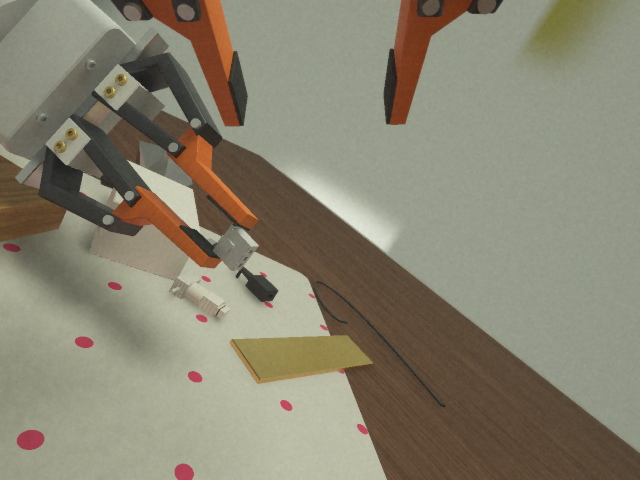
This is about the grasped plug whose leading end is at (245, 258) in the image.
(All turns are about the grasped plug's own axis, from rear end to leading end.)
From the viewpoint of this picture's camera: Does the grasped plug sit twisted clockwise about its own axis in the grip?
No
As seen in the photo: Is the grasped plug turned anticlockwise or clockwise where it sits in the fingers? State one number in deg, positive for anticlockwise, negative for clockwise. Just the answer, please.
15
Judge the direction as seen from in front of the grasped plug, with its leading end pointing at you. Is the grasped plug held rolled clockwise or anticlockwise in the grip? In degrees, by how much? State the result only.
15 degrees anticlockwise
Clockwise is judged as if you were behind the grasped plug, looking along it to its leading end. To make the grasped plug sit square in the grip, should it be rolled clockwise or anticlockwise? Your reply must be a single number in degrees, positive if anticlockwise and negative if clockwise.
15
